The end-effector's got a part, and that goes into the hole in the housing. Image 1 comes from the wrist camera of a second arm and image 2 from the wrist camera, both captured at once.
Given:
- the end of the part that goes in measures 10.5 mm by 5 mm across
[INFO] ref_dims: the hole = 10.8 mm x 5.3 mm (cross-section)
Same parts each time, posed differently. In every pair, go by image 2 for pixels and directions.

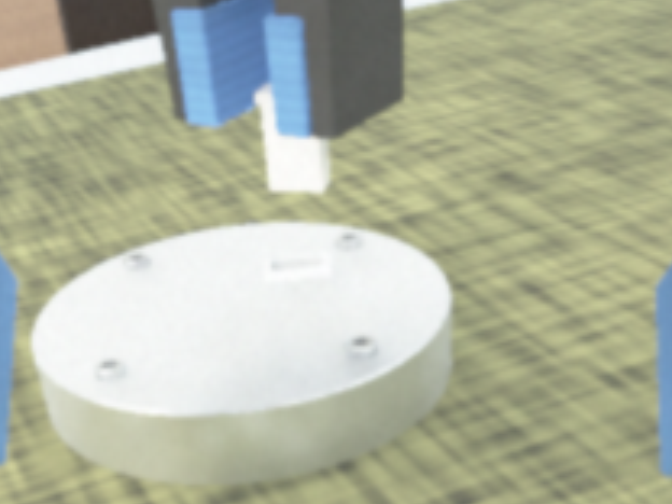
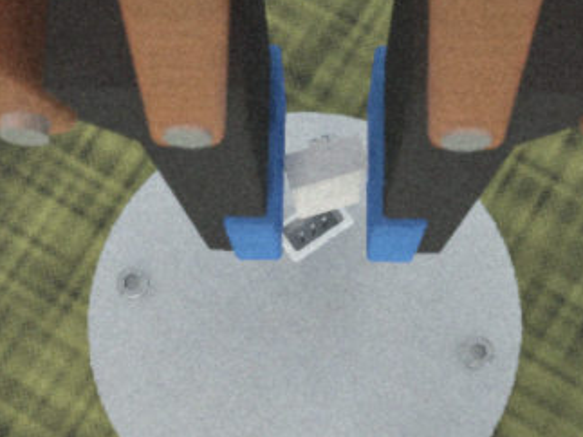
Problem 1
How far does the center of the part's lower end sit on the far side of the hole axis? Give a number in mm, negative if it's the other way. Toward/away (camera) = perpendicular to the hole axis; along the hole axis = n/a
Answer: 0.3

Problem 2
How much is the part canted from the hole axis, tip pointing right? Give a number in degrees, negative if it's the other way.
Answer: 0

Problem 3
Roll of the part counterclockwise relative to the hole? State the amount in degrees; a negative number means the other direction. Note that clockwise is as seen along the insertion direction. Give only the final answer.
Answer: -18

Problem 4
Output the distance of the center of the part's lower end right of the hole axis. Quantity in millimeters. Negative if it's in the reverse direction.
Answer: 2.2

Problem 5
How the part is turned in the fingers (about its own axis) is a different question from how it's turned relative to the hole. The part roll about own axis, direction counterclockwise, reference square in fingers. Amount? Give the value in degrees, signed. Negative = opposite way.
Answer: 18

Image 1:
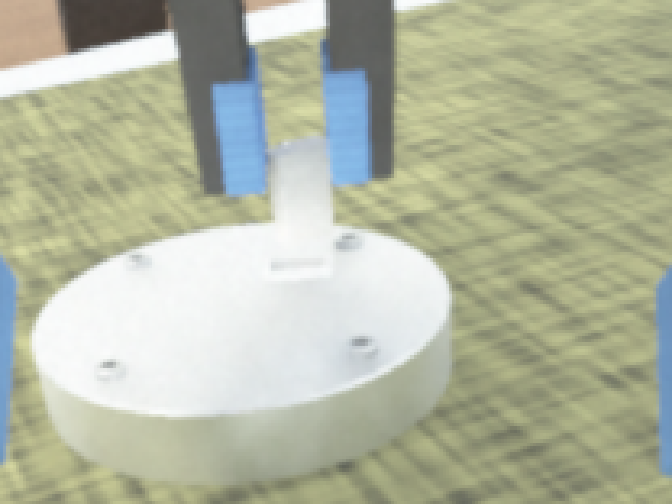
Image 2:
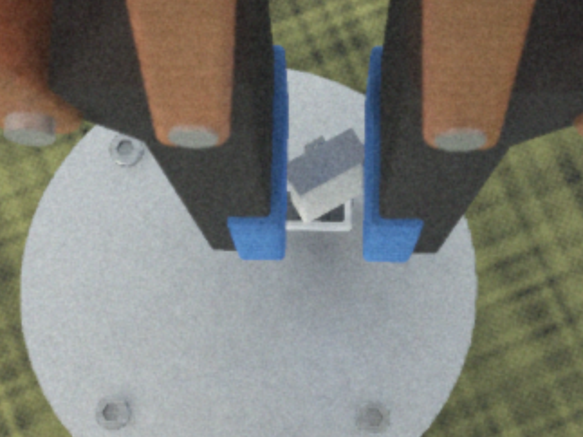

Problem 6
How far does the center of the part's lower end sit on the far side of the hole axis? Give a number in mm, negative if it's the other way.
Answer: 0.1

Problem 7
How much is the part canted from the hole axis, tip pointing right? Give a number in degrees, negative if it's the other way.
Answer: 0

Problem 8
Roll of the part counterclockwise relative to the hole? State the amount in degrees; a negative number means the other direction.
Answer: 30

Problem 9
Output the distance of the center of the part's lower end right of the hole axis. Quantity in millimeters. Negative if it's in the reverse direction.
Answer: 2.0

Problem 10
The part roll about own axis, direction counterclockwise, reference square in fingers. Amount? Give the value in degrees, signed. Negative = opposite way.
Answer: 30

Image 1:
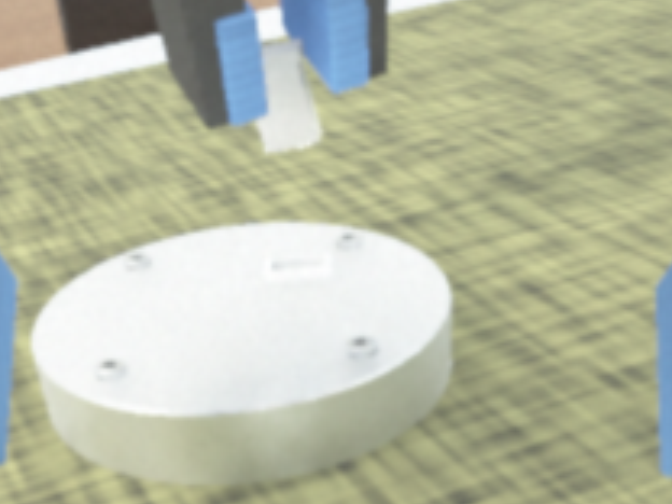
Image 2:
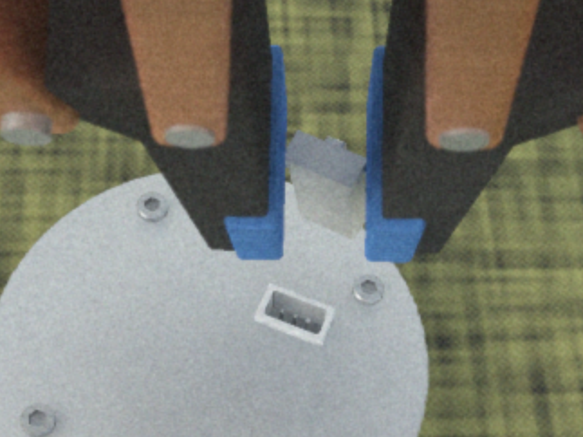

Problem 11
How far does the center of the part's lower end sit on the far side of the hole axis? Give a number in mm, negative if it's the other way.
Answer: 8.8

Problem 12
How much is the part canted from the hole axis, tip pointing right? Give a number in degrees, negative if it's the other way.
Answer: 11

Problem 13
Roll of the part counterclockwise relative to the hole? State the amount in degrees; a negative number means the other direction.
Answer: -8

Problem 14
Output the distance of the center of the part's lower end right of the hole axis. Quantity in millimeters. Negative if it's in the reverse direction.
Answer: 3.0

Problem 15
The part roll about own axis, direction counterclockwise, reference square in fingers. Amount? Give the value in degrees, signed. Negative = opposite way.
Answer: -28

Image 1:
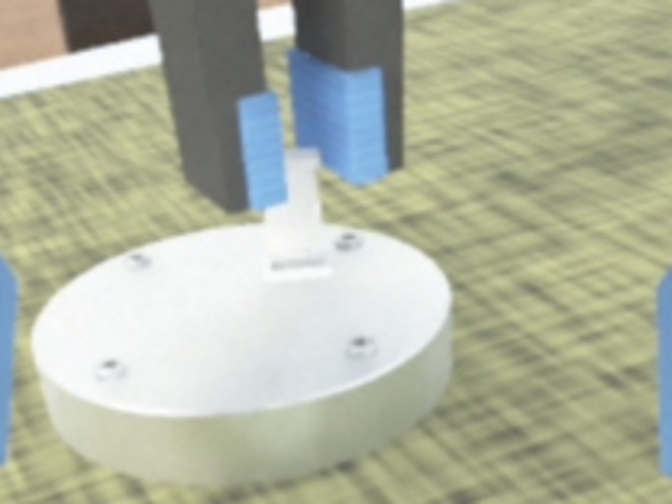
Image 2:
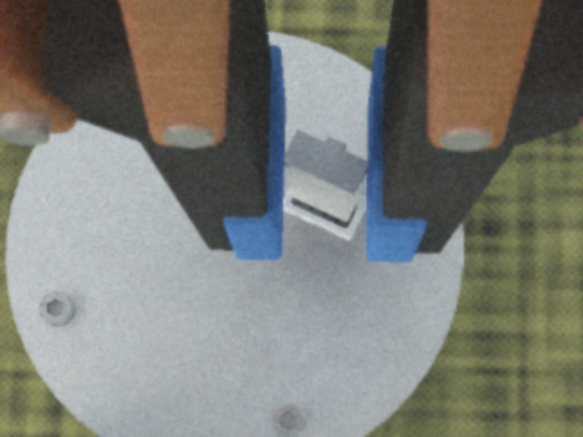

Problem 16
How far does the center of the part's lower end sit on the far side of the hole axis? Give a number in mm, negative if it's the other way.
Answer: 0.0

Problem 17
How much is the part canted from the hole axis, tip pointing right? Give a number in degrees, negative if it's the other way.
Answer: 0

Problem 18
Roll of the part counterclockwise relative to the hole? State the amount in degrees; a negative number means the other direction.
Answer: 0

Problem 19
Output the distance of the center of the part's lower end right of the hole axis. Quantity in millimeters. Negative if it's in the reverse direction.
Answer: 0.0

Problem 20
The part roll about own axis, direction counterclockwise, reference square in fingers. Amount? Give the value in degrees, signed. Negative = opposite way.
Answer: -25

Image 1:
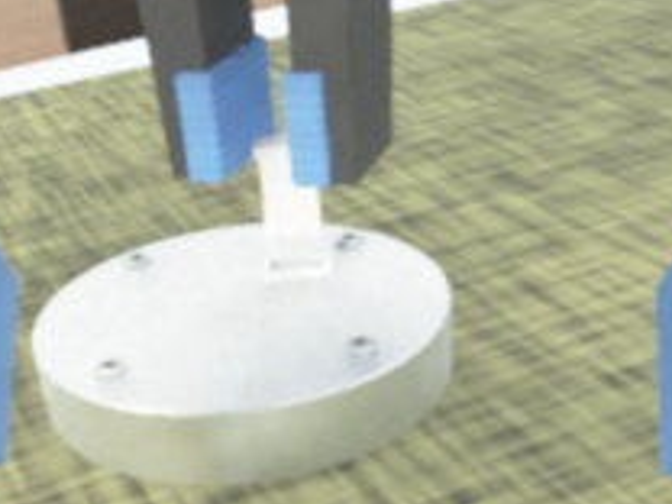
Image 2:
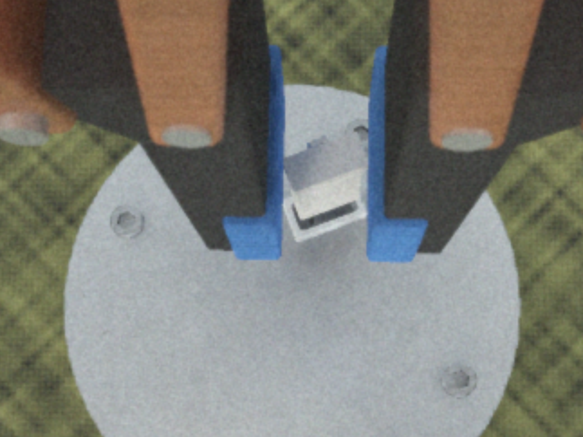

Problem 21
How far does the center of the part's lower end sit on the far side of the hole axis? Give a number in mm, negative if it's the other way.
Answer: -0.1

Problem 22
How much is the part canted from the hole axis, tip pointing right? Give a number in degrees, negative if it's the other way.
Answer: 0

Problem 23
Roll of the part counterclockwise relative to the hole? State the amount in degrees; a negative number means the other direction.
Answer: 0

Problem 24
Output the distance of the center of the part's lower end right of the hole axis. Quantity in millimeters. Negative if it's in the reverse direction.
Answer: 0.0

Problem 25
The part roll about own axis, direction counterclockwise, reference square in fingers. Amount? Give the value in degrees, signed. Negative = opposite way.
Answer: 22
